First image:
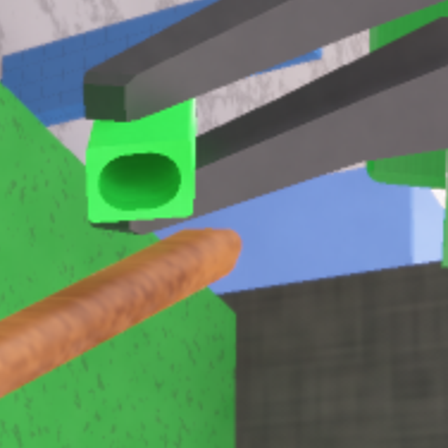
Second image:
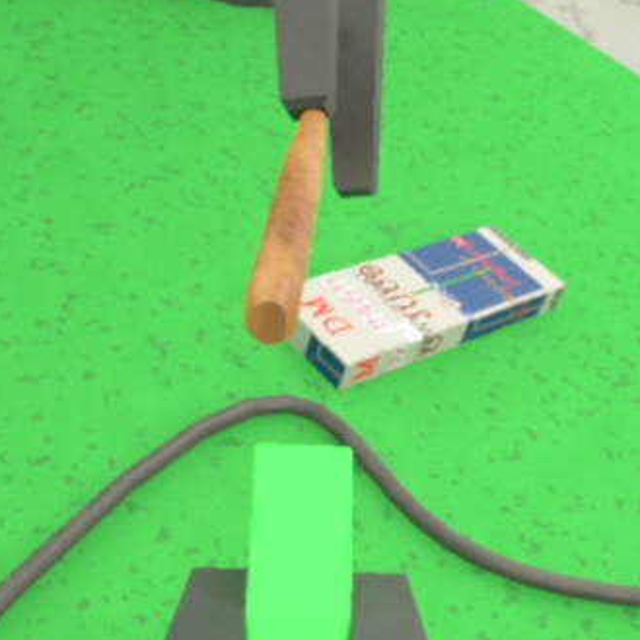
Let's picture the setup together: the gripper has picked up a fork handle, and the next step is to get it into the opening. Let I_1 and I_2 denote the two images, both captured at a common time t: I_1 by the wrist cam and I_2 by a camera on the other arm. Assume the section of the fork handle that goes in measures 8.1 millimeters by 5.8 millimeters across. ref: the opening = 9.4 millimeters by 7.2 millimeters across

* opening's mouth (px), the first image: x=139, y=181
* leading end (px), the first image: x=221, y=243
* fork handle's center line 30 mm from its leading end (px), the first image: x=62, y=325
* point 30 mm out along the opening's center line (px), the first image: x=126, y=268
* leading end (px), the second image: x=268, y=323
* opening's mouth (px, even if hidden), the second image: x=302, y=476
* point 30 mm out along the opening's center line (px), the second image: x=309, y=253
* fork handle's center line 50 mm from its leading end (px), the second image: x=299, y=185
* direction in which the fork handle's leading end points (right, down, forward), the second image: [-0.04, 0.52, -0.86]
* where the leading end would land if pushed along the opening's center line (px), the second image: x=262, y=427
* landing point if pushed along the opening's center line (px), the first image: x=221, y=207

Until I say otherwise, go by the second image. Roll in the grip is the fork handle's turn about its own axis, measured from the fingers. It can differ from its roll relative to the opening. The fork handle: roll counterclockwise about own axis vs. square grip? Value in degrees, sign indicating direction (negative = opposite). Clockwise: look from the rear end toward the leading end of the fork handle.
26.5

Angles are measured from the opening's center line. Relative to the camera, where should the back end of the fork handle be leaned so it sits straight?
Toward the camera

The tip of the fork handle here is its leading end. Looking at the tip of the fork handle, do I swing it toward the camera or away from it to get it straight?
Away

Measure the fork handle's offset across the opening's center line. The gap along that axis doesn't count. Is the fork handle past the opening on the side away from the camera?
No

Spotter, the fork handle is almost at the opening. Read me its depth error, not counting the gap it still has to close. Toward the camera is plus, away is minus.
+8.9 mm

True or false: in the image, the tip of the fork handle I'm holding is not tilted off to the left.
False

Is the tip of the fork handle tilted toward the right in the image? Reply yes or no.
no

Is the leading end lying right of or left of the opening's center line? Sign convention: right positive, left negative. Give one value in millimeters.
-4.2

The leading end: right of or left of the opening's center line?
left

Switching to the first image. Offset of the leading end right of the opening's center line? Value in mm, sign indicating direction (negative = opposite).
9.2

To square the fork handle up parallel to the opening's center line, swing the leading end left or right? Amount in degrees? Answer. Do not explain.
left, 29.7°
